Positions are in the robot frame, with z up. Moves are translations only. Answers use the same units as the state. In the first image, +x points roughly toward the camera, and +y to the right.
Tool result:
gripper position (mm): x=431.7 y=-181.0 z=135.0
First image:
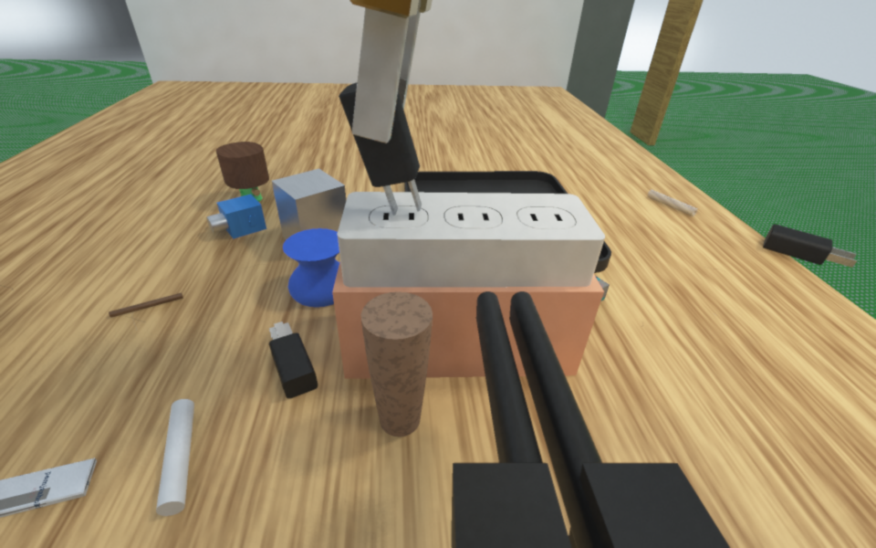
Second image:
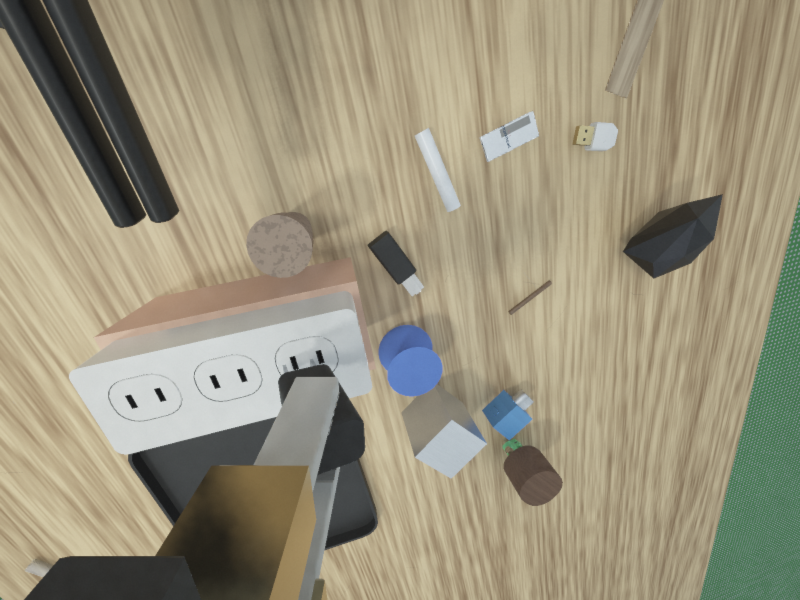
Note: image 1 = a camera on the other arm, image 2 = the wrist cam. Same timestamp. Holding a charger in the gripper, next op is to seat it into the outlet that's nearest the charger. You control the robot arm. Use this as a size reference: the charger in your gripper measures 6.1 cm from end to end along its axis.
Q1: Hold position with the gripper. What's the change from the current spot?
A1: x=0.0 y=0.0 z=0.0
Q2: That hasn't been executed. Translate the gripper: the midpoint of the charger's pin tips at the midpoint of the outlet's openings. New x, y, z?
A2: x=433.2 y=-185.4 z=132.4
